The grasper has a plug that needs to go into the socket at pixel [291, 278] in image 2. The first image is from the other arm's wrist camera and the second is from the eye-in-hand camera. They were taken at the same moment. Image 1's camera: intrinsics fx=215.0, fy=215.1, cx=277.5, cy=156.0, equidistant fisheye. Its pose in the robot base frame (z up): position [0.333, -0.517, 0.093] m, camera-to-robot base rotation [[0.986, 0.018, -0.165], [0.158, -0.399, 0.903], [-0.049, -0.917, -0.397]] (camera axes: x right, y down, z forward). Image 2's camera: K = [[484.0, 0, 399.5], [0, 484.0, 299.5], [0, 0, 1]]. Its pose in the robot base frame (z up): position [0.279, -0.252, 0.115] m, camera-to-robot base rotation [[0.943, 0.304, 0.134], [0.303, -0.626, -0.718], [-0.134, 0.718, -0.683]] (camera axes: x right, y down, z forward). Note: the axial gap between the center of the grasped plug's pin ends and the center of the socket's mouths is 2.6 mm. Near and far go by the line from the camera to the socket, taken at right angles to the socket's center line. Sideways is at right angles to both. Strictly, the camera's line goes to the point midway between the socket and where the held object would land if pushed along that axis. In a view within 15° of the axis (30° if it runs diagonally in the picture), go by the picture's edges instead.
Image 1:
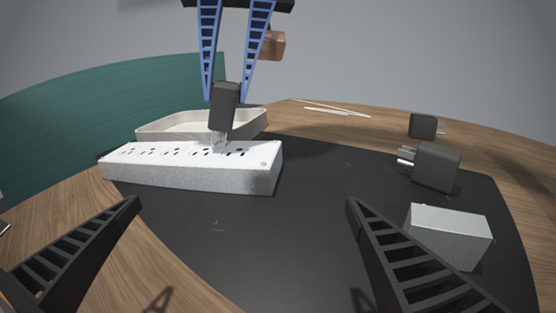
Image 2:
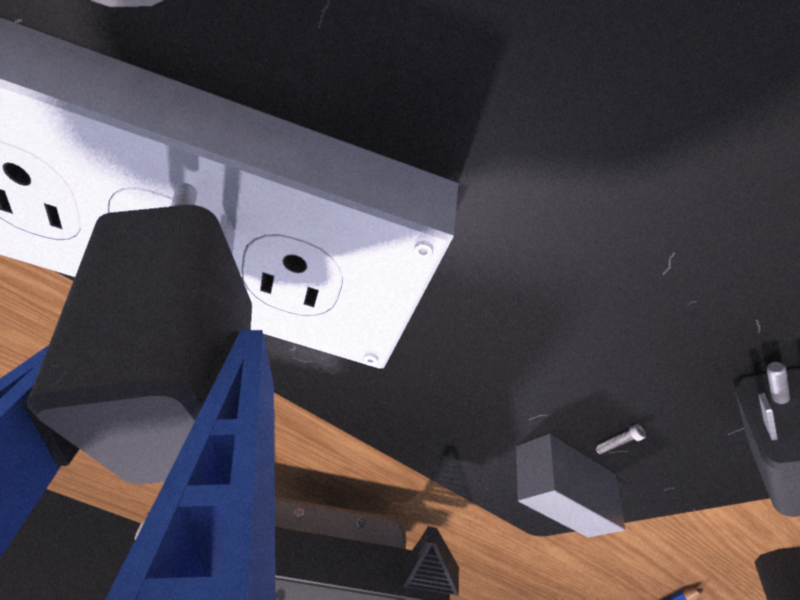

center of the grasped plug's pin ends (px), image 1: (218, 143)
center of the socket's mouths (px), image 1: (237, 152)
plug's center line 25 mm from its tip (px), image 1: (221, 119)
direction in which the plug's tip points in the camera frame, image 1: [-0.23, 0.88, 0.43]
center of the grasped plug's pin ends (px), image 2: (195, 209)
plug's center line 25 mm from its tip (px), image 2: (179, 289)
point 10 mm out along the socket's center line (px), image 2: (280, 305)
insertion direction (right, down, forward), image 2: [0.13, -0.72, 0.68]
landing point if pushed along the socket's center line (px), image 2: (199, 203)
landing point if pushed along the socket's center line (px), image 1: (218, 145)
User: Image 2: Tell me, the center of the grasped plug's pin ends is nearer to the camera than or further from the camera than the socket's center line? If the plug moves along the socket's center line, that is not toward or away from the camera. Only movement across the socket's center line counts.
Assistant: nearer
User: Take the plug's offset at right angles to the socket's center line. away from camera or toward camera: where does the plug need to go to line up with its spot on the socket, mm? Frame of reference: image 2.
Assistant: away from camera, 8.8 mm
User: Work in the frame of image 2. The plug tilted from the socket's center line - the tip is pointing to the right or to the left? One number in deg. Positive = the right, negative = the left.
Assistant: -15.6
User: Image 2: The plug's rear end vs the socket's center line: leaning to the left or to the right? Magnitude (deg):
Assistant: 15.6 degrees right
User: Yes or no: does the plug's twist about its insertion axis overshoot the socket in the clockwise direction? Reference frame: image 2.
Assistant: No
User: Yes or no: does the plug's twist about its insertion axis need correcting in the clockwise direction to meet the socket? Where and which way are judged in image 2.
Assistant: Yes
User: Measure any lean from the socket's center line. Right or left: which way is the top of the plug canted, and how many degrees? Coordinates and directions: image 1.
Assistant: Right, 14.7 degrees
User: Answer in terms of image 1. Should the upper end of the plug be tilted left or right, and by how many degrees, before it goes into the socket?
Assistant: Left, 14.7 degrees
